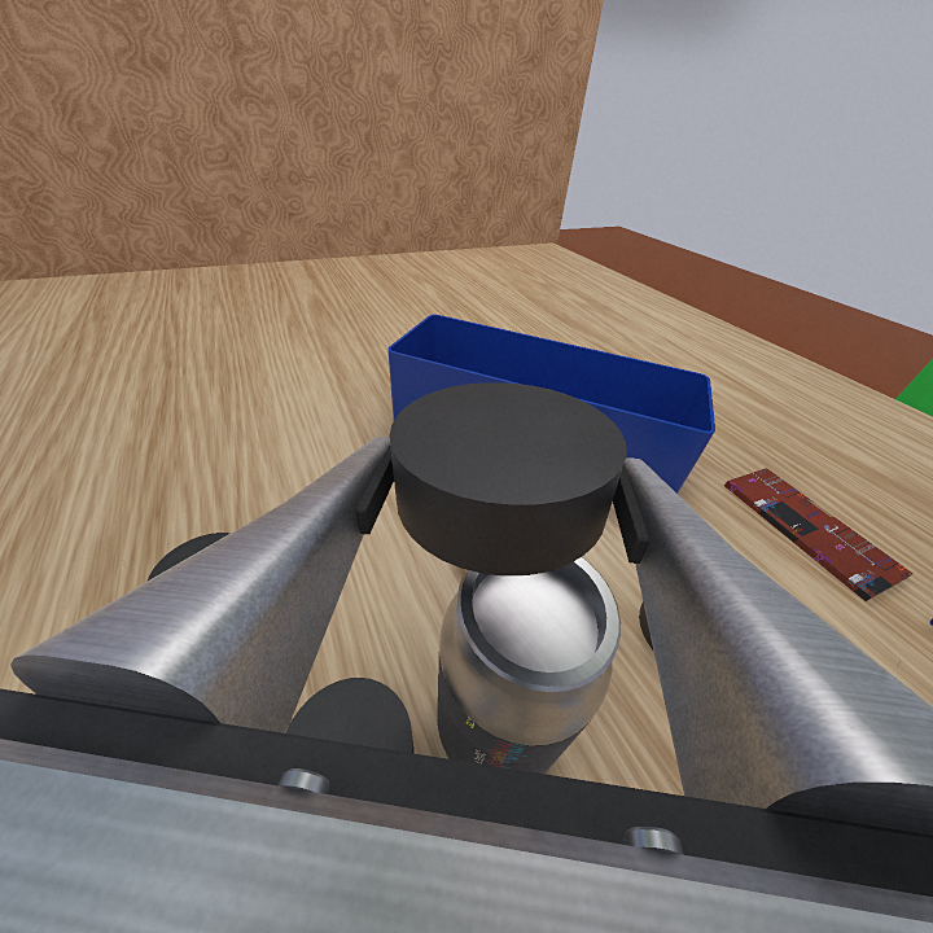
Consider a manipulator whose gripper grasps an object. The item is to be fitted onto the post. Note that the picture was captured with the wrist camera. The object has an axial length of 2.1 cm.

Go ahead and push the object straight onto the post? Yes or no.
No. Swing the object's upper end 4 degrees right and 6 degrees closer to the camera, pivoting on its lower end. Move the object 19 mm right and 6 mm closer to the camera. Then slide it straight on.

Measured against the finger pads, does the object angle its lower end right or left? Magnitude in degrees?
0 degrees
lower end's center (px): (500, 494)
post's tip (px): (538, 601)
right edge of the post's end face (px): (618, 626)
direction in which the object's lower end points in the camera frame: [-0.02, 0.82, 0.58]
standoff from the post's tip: 37 mm
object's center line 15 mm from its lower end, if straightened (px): (507, 453)
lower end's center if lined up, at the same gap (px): (564, 529)
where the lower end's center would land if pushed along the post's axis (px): (487, 569)
